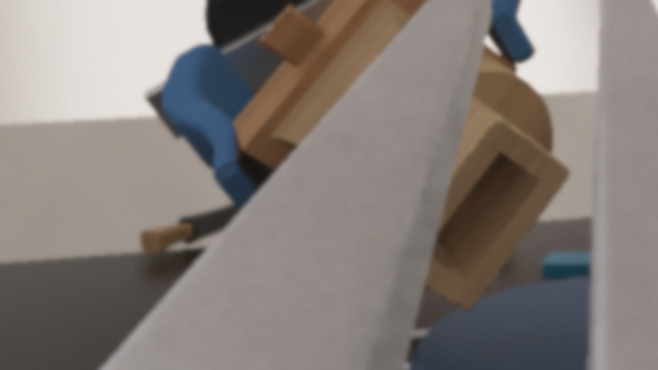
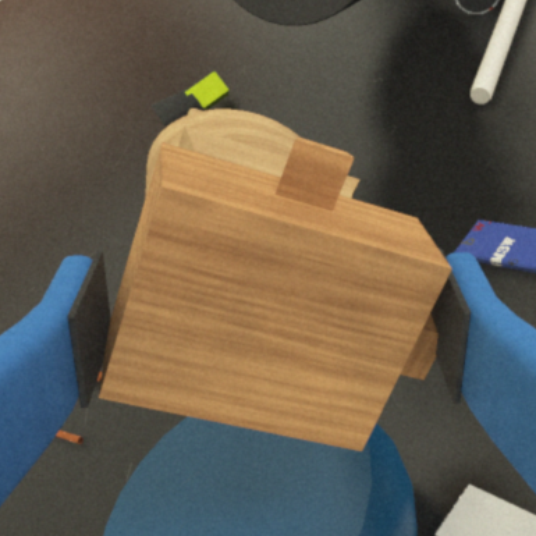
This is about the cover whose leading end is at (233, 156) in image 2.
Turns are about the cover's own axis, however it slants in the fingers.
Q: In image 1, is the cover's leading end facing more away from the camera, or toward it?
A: Toward

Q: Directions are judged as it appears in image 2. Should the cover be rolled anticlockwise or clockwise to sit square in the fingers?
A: Anticlockwise

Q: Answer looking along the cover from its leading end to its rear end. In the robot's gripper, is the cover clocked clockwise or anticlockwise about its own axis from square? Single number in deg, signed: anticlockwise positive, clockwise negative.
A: 20

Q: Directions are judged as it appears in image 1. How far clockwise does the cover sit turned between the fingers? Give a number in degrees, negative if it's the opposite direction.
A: -20
